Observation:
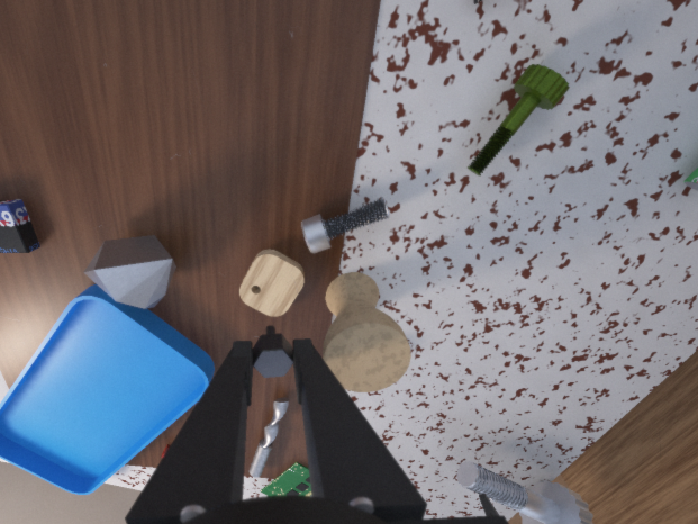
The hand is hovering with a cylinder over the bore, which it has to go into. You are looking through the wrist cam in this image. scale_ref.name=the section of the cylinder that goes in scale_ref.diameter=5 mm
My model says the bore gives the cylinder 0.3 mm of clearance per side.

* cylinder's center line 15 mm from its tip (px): (271, 346)
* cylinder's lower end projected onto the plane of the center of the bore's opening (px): (275, 298)
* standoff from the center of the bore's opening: 35.3 mm
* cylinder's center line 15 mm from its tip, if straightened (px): (267, 344)
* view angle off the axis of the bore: 26 degrees

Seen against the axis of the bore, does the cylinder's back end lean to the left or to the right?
right

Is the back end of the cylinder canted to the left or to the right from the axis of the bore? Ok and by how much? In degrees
9 degrees right
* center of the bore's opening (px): (255, 289)
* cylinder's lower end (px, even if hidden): (270, 328)
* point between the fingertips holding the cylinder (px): (272, 351)

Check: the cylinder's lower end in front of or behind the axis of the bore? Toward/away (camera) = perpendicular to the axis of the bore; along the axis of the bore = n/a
behind

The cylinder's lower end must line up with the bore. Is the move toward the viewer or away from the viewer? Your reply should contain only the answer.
toward

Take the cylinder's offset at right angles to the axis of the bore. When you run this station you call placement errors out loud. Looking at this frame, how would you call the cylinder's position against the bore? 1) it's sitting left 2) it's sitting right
2

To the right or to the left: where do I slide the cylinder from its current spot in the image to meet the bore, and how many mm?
To the left, 12.8 mm

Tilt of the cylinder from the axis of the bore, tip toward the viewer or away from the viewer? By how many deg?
2 degrees toward
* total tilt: 9 degrees
